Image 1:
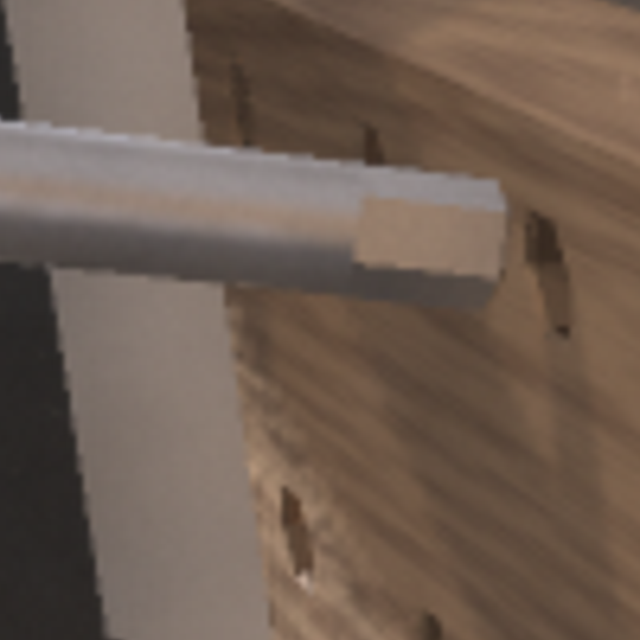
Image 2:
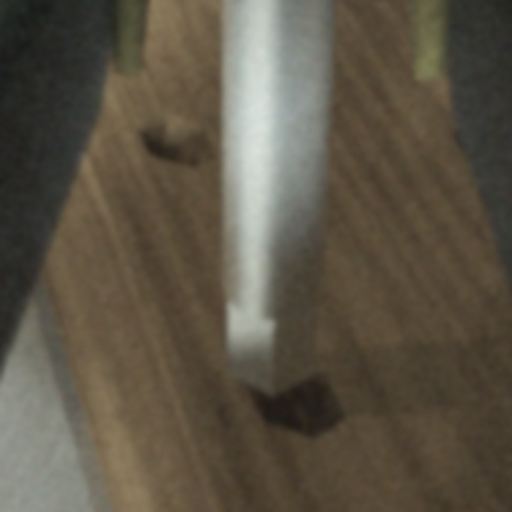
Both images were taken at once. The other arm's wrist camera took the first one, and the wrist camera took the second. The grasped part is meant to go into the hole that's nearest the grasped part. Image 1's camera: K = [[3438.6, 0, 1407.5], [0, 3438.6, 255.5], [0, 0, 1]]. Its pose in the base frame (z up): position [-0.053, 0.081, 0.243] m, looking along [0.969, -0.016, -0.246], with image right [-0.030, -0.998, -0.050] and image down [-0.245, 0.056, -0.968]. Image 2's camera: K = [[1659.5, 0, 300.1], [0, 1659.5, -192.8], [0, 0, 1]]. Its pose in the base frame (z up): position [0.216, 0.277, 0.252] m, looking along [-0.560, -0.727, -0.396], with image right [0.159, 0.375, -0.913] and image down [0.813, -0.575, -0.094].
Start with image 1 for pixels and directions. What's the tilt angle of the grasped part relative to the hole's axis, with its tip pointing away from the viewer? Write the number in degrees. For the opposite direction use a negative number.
-3
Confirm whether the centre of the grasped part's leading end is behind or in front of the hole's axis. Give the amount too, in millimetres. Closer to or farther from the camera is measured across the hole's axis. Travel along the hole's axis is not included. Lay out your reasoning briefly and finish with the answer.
Image 1: tip at (497, 247), hole at (548, 279)
Image 2: tip at (272, 358), hole at (300, 398)
Let g be the gap along the axis, d the offset away from image 1's camera, and s the offset downward in image 1
s ≈ -2.8 mm
In image 1 it looks 2.8 mm out along the axis: 0.96 g + 0.29 d = 2.8
In image 2 it looks -3.4 mm across the axis (right is positive): 0.71 d + 0.71 s = -3.4
Solving: g = 3.5 mm, d = -2.0 mm
So: 2.0 mm in front
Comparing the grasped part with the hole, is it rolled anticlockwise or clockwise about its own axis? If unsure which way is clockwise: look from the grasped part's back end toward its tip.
Clockwise
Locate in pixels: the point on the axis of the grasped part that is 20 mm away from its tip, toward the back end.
(187, 211)
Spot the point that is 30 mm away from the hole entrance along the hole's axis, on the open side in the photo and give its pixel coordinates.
(92, 363)
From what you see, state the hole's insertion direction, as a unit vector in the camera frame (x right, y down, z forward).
[0.84, -0.17, 0.51]
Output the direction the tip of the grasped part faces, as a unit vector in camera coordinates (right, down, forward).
[0.88, 0.11, 0.46]
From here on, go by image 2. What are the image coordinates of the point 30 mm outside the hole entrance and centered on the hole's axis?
(384, 119)
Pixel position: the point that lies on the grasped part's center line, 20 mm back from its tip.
(275, 197)
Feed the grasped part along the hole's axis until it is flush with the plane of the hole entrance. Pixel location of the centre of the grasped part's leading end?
(263, 390)
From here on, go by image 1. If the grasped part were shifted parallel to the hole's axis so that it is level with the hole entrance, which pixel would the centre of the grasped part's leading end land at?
(549, 238)
